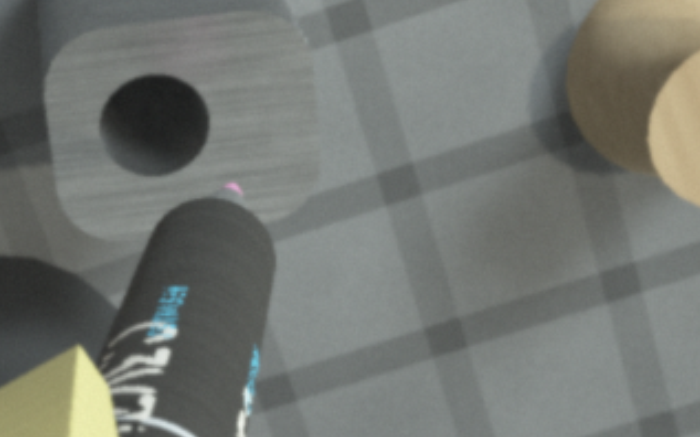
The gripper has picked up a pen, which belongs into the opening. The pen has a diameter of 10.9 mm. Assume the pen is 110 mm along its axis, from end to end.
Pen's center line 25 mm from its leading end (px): (210, 259)
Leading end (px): (232, 188)
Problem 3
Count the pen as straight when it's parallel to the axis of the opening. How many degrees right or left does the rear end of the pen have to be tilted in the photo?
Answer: 8° right.
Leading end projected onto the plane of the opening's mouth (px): (213, 124)
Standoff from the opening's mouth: 0.0167 m
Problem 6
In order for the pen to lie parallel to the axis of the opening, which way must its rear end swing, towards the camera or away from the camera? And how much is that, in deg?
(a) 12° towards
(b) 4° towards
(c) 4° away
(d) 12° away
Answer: d
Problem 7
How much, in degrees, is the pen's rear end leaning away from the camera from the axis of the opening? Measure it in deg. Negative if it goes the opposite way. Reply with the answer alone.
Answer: -12
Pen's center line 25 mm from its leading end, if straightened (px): (267, 306)
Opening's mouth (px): (154, 125)
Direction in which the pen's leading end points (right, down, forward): [0.18, -0.23, 0.96]
